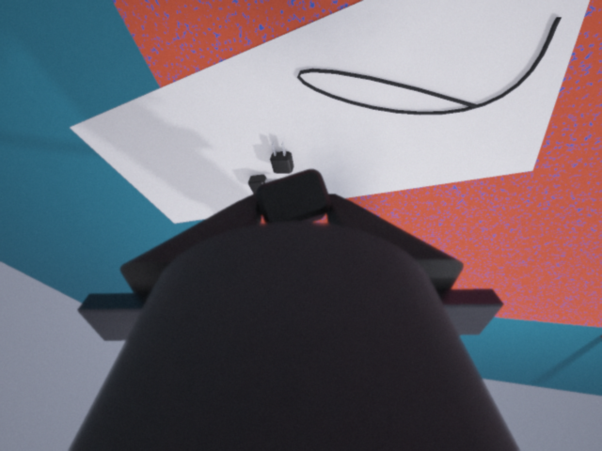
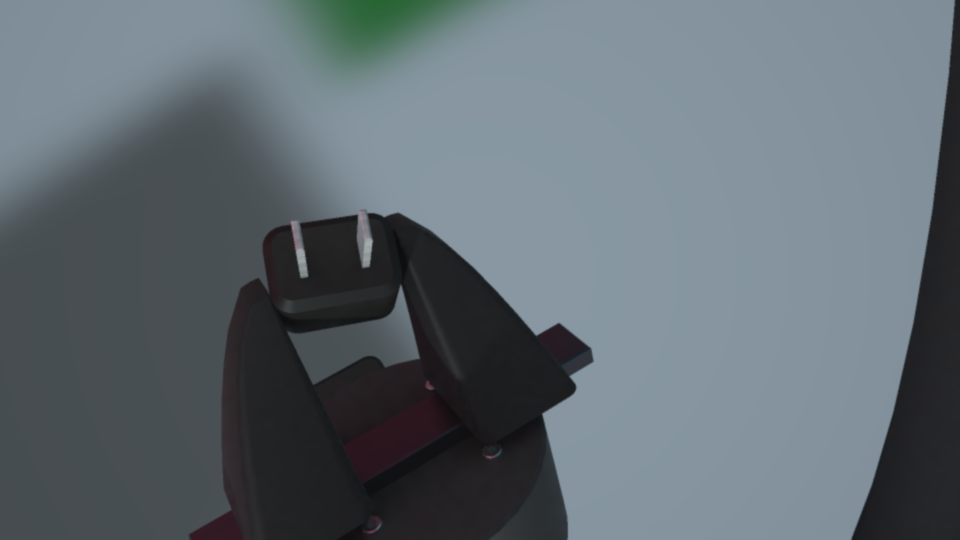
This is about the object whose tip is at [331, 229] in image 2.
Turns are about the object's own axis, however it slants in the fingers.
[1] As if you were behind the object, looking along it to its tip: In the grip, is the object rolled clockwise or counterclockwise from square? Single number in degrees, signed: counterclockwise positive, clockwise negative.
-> 18.0
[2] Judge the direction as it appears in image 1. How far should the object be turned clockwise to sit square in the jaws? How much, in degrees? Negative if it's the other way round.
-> 18.0
